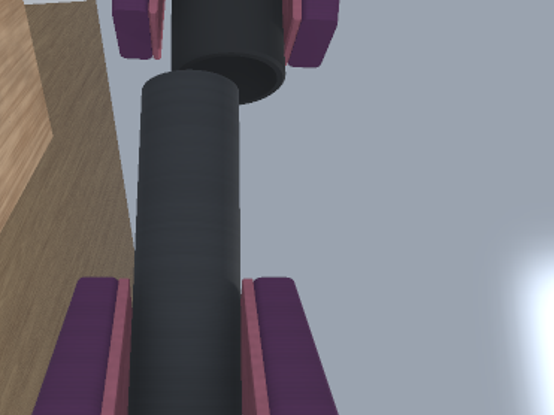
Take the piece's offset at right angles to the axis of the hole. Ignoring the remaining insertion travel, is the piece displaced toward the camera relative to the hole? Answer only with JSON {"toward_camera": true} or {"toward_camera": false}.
{"toward_camera": true}

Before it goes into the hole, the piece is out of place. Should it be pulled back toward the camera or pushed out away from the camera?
Pushed out

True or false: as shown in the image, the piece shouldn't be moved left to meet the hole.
True
